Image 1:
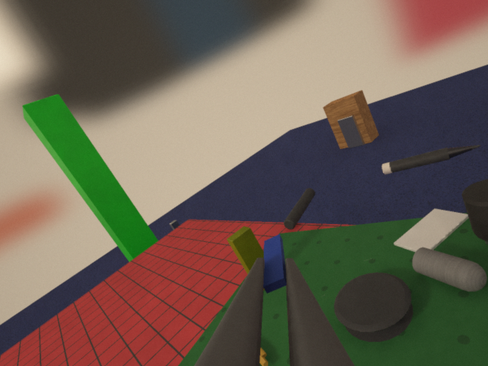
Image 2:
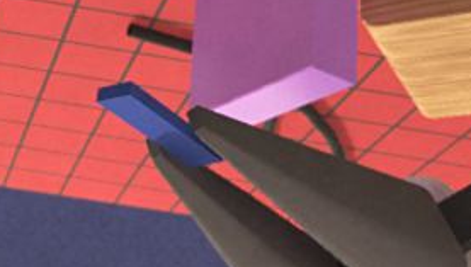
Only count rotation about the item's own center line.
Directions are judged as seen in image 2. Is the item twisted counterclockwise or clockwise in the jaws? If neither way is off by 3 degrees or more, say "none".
Clockwise

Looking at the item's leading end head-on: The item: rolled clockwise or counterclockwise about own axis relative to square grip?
Clockwise
